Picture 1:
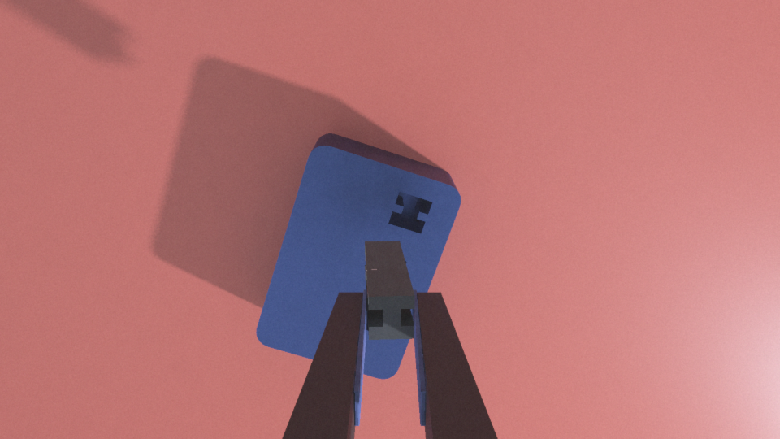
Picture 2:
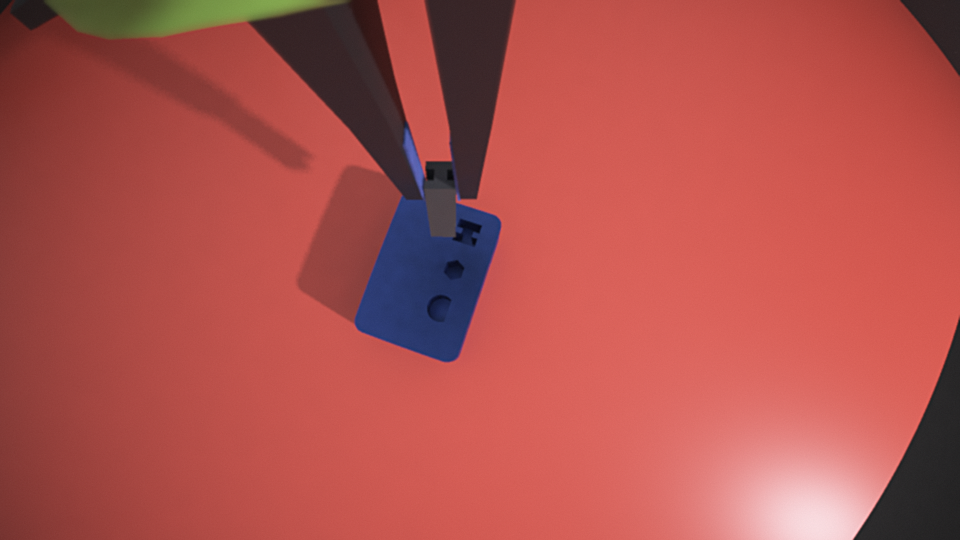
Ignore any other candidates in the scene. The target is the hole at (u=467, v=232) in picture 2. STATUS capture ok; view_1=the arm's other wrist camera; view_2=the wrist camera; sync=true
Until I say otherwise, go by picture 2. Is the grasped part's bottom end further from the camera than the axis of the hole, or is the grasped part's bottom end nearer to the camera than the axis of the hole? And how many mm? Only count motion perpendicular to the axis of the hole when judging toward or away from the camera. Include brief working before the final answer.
Picture 2: tip at x=443, y=225, hole at x=467, y=232
Picture 1: tip at x=382, y=258, hole at x=410, y=212
Let g be the gap along the axis, d the offset away from picture 2's camera, and s the offset to the right in picture 2
s ≈ -9.7 mm
In picture 2 it looks 3.4 mm out along the axis: 0.28 g + 0.96 d + 0.08 s = 3.4
In picture 1 it looks 11.1 mm out along the axis: 0.28 g - 0.96 d + 0.04 s = 11.1
Solving: g = 28.0 mm, d = -3.8 mm
Final answer: 3.8 mm nearer
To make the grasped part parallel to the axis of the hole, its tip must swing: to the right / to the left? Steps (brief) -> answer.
Tip at x=443, y=225
30 mm back along its center line: x=441, y=194
If it were straight, that would be at x=437, y=198
The difference has a component of 4.2 px to the right
At about 2.97 px/mm, that's 4.2 / 2.97 = 1.4 mm
Its rear end leans asin(1.4 / 30) = 3° that way, so its tip points to the left
Final answer: right
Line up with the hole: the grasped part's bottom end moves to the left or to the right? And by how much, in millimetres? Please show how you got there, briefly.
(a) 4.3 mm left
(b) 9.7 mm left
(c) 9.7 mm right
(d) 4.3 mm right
Tip at x=443, y=225, hole at x=467, y=232
Gap along the axis ≈ 27.8 mm
Pushed straight in, it lands at x=447, y=243
Its miss has a component of 20.9 px to the left
Scale that way ≈ 2.15 px/mm
Offset = 20.9 / 2.15 = 9.7 mm
Final answer: c
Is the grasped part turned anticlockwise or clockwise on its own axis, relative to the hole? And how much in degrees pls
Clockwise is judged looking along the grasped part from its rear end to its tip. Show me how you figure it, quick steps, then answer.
Across its tip, its midline runs from x=431, y=225 to x=455, y=225
Matched to the hole, that would run from x=432, y=221 to x=455, y=229
So it's rolled about 19° anticlockwise
Final answer: 19 degrees anticlockwise
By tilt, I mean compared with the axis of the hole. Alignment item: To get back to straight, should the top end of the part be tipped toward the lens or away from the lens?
The top end should be tipped 3° toward the lens.
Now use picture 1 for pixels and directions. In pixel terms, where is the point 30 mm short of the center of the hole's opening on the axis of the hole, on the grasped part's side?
x=415, y=242
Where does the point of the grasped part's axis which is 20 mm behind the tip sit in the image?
x=385, y=281
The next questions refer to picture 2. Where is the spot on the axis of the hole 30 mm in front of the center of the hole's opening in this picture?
x=466, y=211
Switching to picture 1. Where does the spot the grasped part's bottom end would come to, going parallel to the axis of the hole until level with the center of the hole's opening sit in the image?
x=381, y=228
